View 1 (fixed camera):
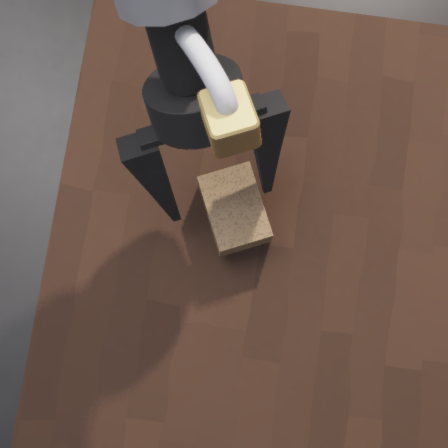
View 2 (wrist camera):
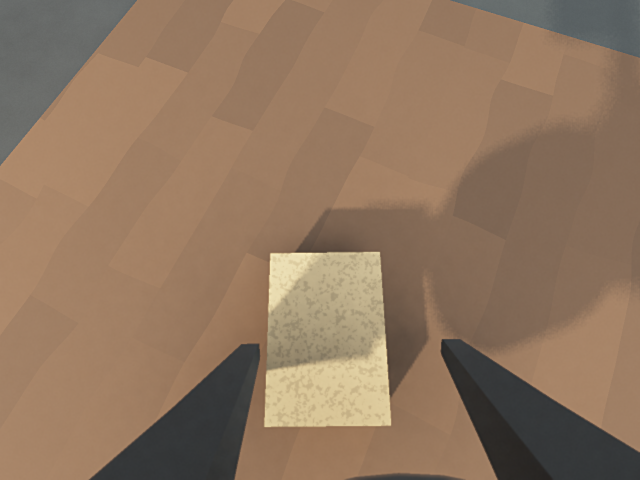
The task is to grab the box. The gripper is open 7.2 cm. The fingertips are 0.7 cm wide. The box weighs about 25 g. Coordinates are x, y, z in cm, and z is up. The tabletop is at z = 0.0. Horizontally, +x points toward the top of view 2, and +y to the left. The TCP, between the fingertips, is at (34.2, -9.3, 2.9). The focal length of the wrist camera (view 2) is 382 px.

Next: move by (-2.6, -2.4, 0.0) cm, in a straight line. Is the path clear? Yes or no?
No

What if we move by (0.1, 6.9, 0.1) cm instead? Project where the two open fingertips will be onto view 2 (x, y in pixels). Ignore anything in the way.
(86, 345) and (266, 341)
